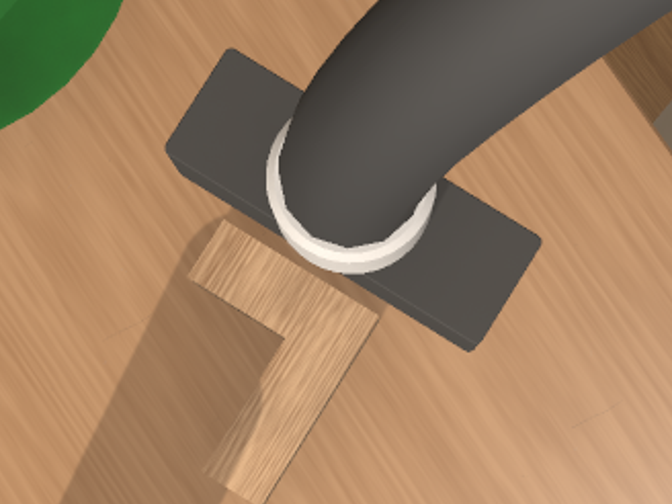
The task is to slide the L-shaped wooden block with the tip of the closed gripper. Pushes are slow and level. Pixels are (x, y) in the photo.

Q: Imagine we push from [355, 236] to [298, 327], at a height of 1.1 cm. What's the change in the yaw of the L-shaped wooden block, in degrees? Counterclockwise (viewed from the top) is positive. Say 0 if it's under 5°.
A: 0
